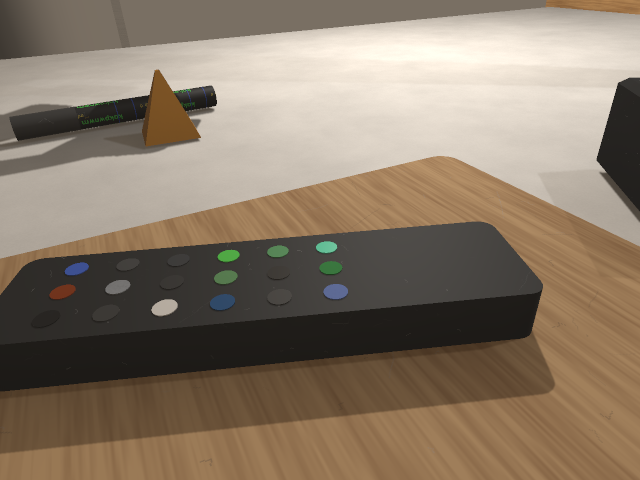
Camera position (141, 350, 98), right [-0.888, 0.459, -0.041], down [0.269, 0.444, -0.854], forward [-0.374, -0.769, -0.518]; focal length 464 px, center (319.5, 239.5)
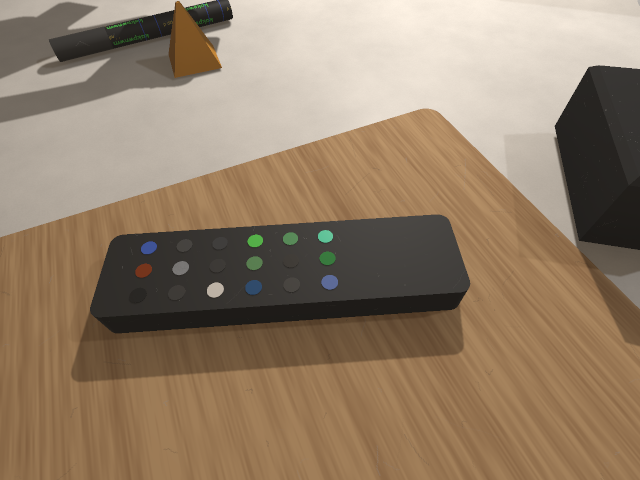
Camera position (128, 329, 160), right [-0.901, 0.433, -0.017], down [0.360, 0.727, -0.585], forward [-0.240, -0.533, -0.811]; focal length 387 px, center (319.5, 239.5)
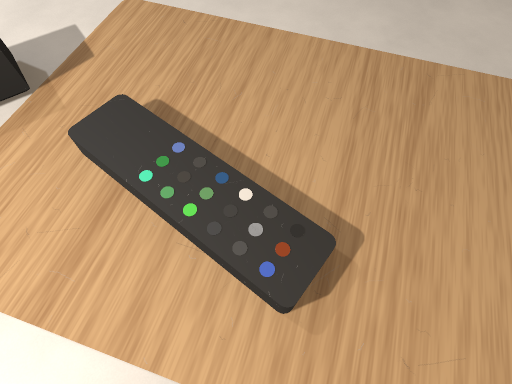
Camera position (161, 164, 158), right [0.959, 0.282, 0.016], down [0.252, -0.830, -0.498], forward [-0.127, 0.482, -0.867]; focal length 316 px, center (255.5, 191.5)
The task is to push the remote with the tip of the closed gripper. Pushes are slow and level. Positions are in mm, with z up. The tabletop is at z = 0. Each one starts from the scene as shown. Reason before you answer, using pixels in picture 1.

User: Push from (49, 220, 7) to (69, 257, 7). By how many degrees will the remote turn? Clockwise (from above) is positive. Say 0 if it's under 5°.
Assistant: Center of mass: (268, 295)
Path: (386, 228) to (398, 295)
Looking along the push, its line passes 41 mm left of the center of mass.
Pushing on the left turns it clockwise.
Answer: 17

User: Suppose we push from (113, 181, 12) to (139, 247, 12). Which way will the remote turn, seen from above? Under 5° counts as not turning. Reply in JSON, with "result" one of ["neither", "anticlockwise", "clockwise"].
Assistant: Center of mass: (268, 295)
Path: (196, 216) to (161, 341)
Looking along the push, its line passes 28 mm right of the center of mass.
Pushing on the right turns it counterclockwise.
Answer: {"result": "anticlockwise"}

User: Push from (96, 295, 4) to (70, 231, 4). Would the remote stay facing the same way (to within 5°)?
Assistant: Center of mass: (268, 295)
Path: (400, 429) to (353, 262)
Looking along the push, its line passes 30 mm right of the center of mass.
Pushing on the right turns it counterclockwise.
Answer: No.

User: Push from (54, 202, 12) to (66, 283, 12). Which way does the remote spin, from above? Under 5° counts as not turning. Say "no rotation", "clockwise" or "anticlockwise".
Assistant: Center of mass: (268, 295)
Path: (350, 203) to (465, 328)
Looking along the push, its line passes 45 mm left of the center of mass.
Pushing on the left turns it clockwise.
Answer: clockwise

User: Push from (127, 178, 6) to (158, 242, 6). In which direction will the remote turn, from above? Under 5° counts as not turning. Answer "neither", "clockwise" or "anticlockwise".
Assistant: Center of mass: (268, 295)
Path: (163, 235) to (93, 370)
Looking along the push, its line passes 45 mm right of the center of mass.
Pushing on the right turns it counterclockwise.
Answer: anticlockwise
